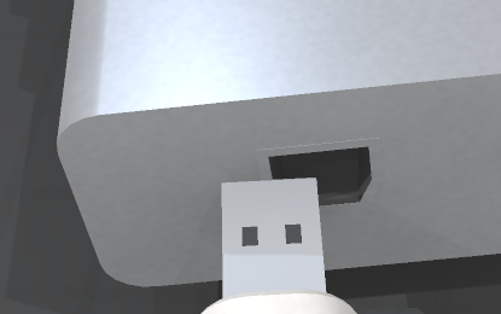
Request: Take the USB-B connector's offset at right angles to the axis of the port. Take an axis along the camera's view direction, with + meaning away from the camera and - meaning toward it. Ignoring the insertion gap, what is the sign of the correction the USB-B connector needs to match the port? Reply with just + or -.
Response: -
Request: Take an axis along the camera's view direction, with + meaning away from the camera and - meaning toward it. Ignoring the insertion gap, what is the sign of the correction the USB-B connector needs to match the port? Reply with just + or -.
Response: -
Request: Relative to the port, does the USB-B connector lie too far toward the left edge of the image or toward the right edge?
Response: It lies too far toward the left edge.
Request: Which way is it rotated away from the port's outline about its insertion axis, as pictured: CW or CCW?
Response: CW
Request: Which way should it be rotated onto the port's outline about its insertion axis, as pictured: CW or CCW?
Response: CCW
